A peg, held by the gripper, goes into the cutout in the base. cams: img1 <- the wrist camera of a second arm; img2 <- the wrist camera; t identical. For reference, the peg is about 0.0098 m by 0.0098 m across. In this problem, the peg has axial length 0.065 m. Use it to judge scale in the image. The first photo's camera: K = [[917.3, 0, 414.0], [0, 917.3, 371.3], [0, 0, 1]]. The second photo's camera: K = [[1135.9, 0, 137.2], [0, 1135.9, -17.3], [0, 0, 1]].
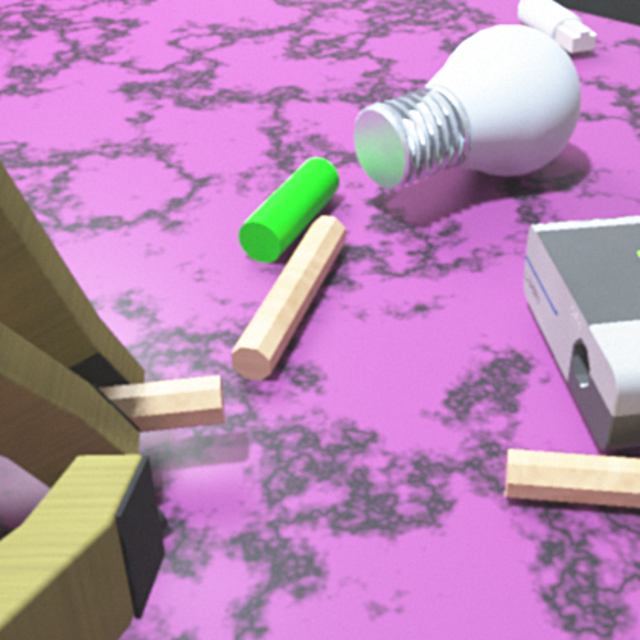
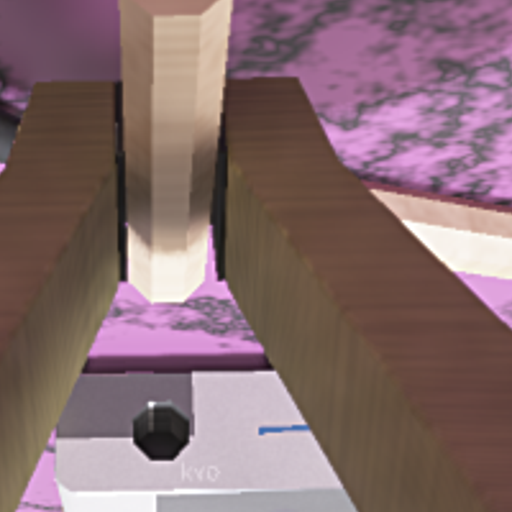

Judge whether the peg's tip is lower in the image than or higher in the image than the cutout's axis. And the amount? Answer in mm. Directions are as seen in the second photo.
Higher, 0.1 mm
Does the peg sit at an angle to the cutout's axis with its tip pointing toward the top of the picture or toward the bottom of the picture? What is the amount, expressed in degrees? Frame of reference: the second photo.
0°
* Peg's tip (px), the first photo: [222, 399]
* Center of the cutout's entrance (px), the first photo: [581, 362]
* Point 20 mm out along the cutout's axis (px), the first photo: [494, 371]
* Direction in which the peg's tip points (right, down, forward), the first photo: [0.98, -0.10, 0.14]
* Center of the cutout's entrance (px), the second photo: [161, 430]
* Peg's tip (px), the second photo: [166, 266]
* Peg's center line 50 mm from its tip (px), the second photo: [172, 64]
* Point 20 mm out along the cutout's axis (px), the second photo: [162, 399]
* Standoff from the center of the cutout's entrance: 79.4 mm
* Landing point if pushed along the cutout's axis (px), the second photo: [161, 430]
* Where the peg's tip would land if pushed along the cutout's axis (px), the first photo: [581, 362]
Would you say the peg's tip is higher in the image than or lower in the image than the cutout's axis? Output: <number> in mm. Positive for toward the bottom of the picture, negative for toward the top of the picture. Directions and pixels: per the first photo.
0.1
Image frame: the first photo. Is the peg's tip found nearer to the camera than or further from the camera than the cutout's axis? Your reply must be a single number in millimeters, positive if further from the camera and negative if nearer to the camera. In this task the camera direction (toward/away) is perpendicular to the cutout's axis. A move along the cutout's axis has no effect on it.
0.1
